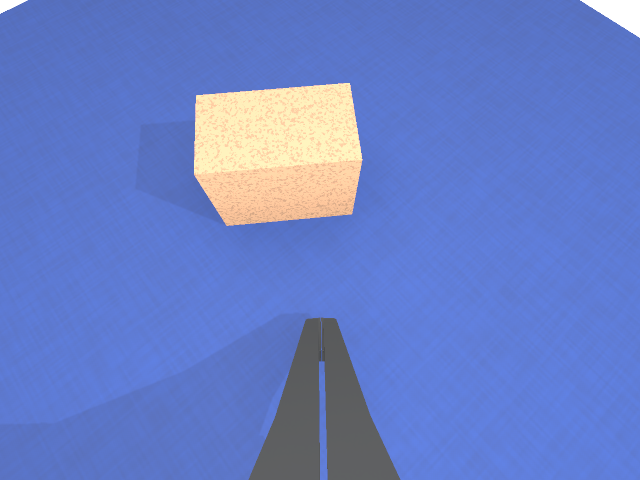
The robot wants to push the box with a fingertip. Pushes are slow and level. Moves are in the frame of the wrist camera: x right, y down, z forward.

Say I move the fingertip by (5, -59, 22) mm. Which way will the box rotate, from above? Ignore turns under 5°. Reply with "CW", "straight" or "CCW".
CCW
